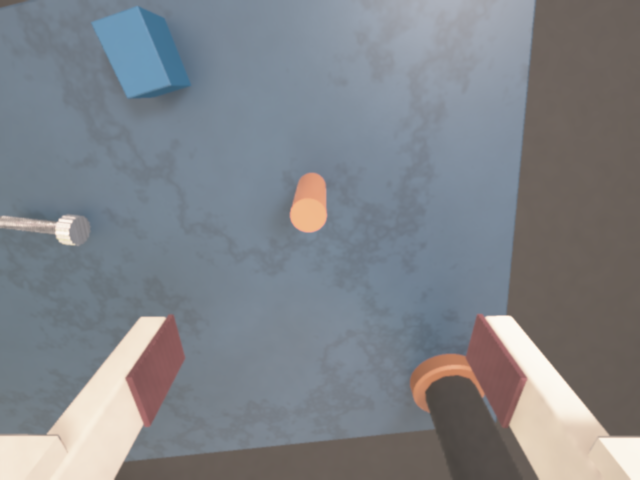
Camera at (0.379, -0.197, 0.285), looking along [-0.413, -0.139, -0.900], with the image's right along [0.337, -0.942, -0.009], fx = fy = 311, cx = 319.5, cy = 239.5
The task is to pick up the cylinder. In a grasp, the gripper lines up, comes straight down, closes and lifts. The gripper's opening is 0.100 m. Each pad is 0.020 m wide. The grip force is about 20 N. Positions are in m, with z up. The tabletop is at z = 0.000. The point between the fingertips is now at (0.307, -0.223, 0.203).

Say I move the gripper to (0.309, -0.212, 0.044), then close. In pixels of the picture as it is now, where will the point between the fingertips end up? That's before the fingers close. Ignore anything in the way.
(311, 188)

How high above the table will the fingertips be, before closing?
0.044 m

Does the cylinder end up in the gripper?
Yes
